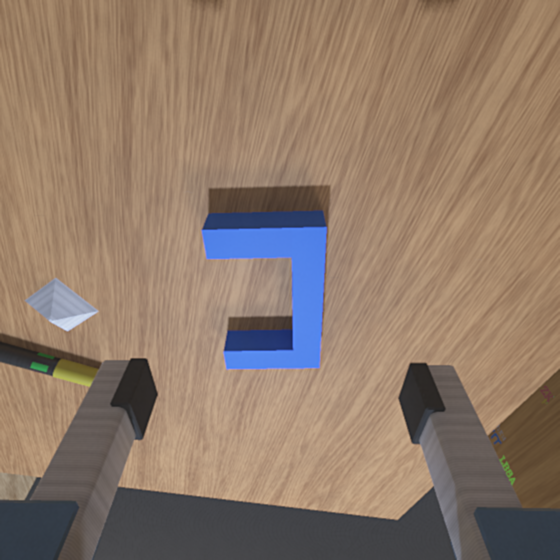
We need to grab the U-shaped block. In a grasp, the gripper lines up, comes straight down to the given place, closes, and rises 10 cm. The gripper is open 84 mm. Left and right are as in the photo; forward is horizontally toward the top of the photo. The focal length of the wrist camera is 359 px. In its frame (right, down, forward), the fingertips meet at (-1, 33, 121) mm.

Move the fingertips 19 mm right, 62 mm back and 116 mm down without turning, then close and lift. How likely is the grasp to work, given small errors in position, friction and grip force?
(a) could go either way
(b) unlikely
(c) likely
a

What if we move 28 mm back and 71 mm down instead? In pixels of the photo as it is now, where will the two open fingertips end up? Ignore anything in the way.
(202, 305) and (357, 307)

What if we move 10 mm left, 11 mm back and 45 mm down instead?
(166, 311) and (350, 314)
